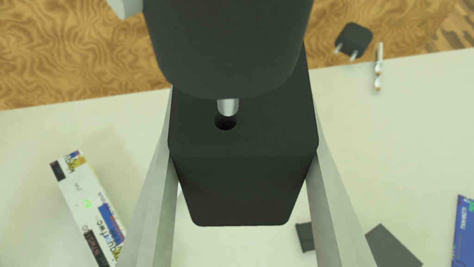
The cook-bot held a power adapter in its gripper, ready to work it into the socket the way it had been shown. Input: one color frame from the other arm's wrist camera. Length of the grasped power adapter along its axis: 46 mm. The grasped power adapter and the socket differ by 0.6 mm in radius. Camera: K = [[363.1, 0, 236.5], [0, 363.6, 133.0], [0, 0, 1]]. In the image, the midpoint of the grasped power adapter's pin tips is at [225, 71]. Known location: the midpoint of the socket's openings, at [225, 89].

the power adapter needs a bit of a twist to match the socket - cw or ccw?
cw
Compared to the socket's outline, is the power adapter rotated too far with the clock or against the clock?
against
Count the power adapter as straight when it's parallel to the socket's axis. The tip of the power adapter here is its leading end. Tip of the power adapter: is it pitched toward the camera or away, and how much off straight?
Away, 6°
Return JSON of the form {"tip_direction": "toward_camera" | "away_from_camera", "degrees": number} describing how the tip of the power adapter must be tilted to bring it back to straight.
{"tip_direction": "toward_camera", "degrees": 6}
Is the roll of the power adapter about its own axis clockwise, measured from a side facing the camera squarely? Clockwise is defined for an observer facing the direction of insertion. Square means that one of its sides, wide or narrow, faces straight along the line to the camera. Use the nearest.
no
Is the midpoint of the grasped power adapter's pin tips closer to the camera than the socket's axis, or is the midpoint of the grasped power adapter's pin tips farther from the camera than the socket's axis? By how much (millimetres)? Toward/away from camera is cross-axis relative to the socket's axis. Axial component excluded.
3 mm closer
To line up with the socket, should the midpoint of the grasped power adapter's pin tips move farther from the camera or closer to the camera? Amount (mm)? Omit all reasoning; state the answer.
3 mm farther
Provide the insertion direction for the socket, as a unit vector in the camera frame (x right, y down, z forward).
[0.00, 0.52, 0.85]
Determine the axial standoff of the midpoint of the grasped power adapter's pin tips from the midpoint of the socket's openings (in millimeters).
10
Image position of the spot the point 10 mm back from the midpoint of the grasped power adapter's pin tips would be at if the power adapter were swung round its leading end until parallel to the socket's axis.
[223, 37]
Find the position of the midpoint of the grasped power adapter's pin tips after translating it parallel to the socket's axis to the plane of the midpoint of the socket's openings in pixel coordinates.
[226, 99]
